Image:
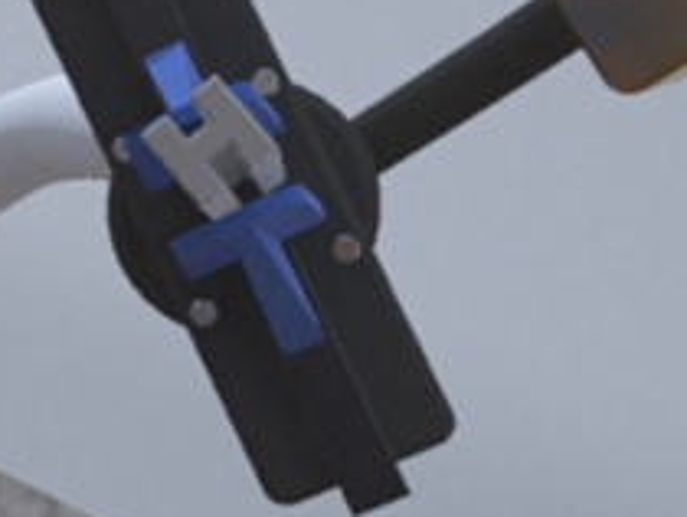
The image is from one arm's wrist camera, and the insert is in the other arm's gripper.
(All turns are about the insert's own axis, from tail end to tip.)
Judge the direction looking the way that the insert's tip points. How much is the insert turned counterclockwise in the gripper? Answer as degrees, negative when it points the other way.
-14

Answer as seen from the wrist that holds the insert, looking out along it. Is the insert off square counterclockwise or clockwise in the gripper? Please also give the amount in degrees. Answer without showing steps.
clockwise, 14°

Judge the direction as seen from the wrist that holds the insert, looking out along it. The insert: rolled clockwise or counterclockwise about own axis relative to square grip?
clockwise

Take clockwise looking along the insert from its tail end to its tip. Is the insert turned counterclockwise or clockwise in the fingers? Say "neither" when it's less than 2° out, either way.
clockwise
